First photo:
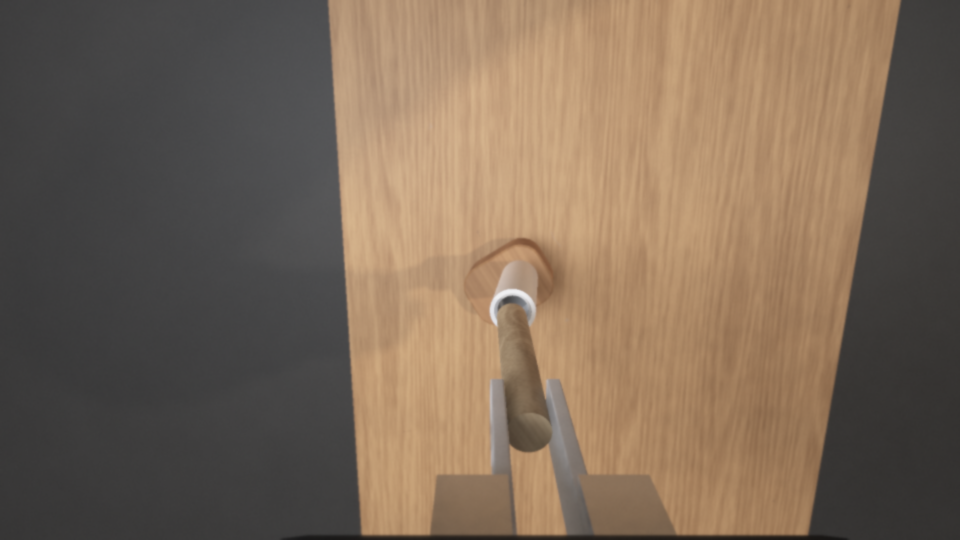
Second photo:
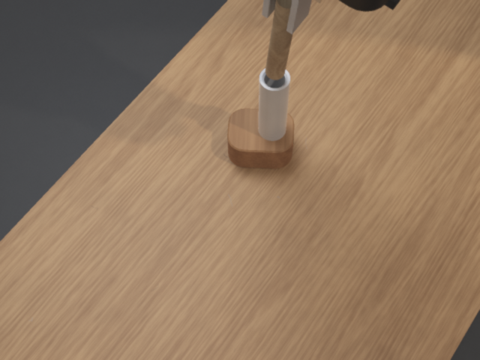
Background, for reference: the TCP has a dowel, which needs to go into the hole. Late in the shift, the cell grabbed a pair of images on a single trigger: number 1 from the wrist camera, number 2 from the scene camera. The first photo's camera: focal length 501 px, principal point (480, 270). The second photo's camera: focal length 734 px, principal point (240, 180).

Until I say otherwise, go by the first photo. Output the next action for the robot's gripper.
Tilt the dowel's tail end 8° to the left and 3° nearer to the camera, pivoting on its tip. Then guide it straight in.
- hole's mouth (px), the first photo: (512, 311)
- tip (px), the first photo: (511, 317)
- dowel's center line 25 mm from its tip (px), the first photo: (516, 346)
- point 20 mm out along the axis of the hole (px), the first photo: (509, 328)
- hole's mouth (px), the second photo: (274, 78)
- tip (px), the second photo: (275, 71)
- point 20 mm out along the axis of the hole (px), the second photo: (276, 56)
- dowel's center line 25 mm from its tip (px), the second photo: (279, 48)
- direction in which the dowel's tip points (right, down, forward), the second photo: [-0.04, 0.35, 0.94]
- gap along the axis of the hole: 7.0 mm
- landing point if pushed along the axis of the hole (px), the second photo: (274, 78)
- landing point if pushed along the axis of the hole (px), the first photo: (512, 311)
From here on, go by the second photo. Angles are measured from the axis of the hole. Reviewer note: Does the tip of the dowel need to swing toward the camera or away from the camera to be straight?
The tip needs to swing 8° toward the camera.
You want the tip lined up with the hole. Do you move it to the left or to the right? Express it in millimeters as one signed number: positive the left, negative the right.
-0.1
